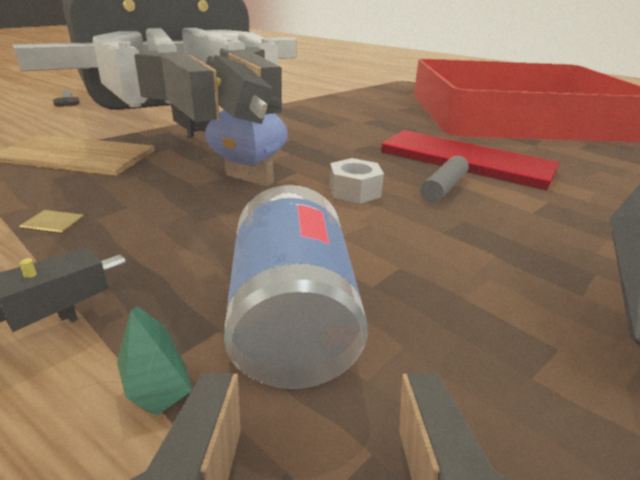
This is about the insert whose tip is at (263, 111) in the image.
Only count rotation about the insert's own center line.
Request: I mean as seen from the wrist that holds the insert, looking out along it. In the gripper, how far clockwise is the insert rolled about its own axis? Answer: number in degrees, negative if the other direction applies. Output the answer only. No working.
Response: -19.2

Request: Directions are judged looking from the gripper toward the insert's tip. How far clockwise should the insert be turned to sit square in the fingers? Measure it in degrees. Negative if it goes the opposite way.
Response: 19.2
